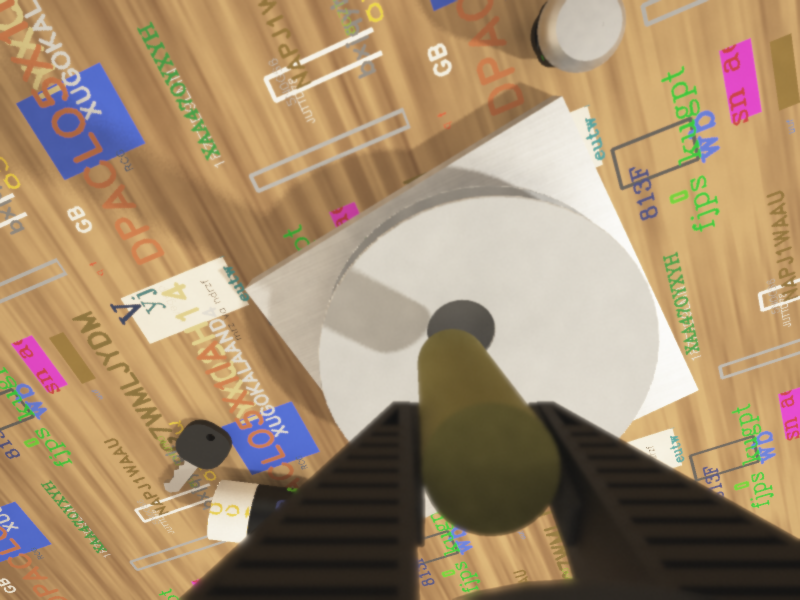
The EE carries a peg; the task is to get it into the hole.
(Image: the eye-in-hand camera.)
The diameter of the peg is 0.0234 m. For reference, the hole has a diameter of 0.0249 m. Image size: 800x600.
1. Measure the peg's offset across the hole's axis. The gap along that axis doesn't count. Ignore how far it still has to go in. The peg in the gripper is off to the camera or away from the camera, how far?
Away from the camera, 3 mm.

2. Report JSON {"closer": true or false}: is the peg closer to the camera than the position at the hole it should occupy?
{"closer": false}

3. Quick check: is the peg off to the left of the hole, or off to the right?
It's off to the left.

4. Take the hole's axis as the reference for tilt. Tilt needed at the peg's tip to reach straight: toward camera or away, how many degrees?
Toward, 17°

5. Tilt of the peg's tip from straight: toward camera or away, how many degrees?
Away, 17°

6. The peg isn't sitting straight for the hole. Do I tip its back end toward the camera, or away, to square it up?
Away
